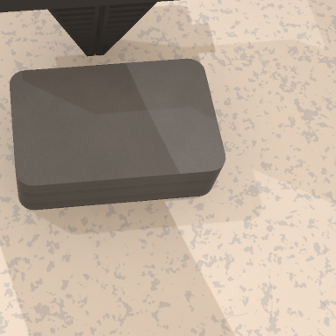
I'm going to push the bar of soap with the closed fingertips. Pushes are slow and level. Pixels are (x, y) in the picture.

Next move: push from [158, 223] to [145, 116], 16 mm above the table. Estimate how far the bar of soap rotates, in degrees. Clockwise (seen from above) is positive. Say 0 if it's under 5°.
-24
